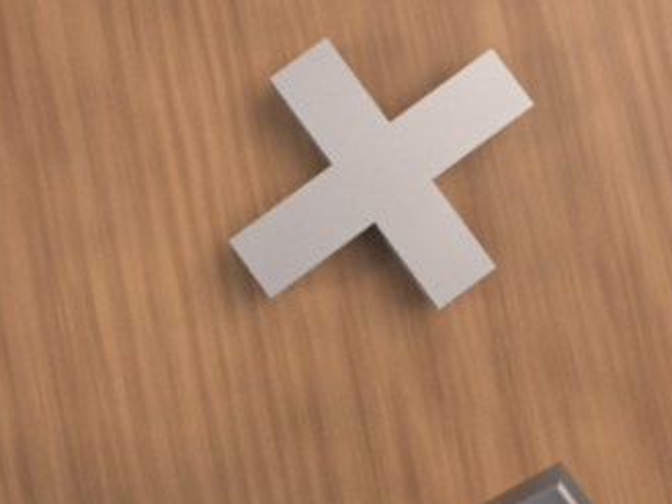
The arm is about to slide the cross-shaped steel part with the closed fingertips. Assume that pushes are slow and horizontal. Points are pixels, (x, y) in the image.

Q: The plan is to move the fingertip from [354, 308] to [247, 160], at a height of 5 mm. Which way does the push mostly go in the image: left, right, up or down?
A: up

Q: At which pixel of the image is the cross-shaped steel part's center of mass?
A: [379, 173]

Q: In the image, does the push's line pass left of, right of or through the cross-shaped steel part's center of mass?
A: Left of it

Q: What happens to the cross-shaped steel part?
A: It slides, and turns clockwise by about 50° (seen from above).
